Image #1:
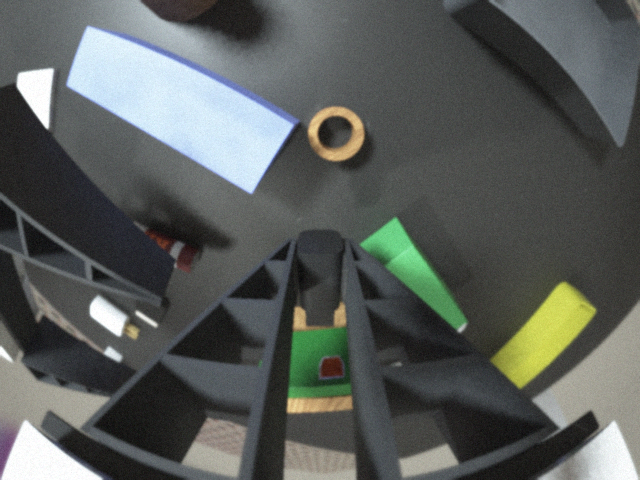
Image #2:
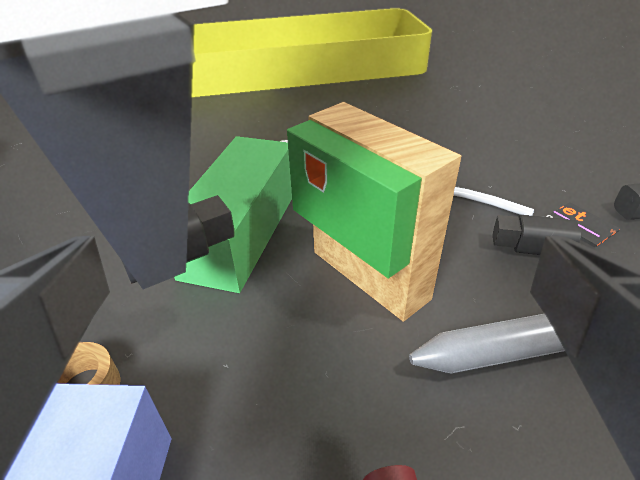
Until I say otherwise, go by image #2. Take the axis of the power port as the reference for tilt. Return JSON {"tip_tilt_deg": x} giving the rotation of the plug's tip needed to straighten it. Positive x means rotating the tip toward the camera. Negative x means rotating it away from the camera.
{"tip_tilt_deg": -7}

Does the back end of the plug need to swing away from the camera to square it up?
No

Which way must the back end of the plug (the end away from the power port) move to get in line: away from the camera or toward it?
Toward it

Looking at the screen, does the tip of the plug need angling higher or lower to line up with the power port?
Higher

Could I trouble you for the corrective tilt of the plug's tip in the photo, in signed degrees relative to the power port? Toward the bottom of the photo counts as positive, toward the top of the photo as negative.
-6°

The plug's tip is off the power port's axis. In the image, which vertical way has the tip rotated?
Down

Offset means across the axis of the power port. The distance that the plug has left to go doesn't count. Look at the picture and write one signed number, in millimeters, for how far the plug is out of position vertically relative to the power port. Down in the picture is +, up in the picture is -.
+0.8 mm

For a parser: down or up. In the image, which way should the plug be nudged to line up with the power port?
up

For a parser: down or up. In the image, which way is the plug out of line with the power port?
down
